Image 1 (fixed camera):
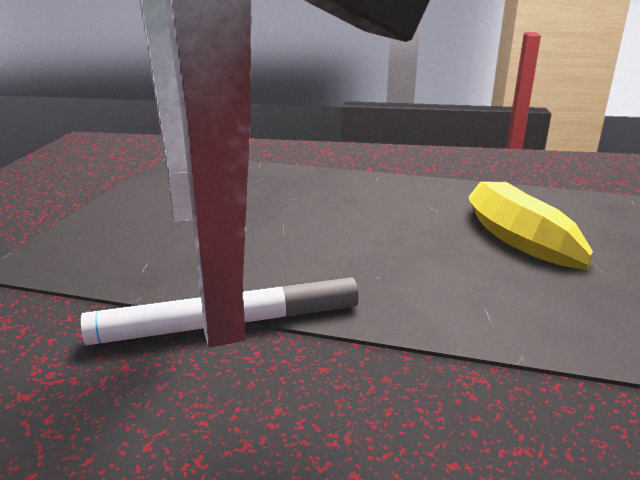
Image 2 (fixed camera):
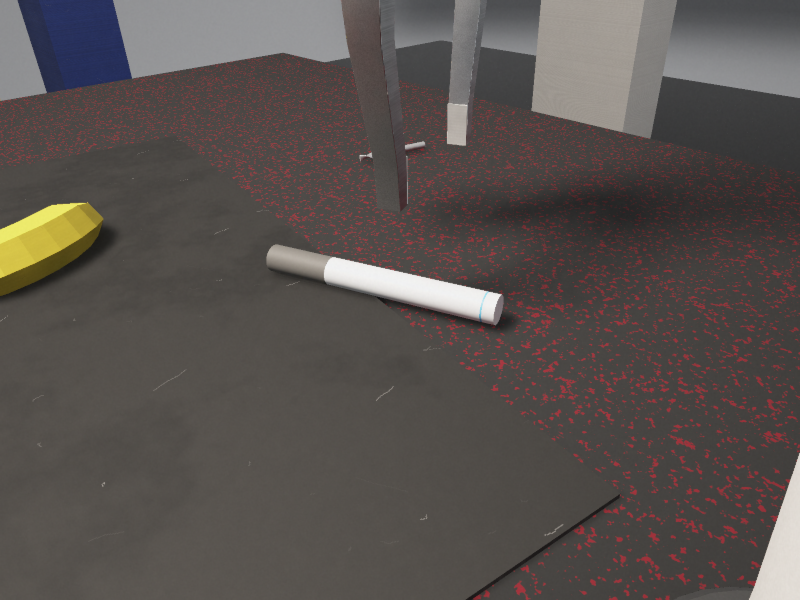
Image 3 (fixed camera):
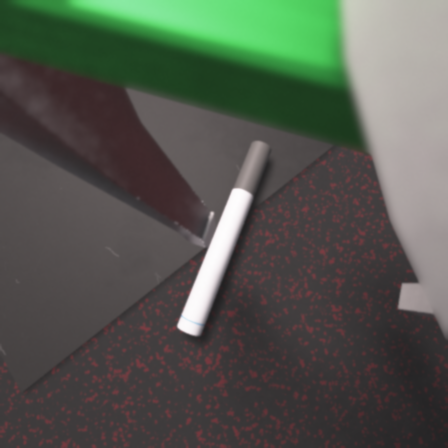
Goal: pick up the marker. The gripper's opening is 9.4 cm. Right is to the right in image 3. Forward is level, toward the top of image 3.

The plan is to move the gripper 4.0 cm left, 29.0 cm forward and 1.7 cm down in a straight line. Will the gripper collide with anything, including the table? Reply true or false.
false
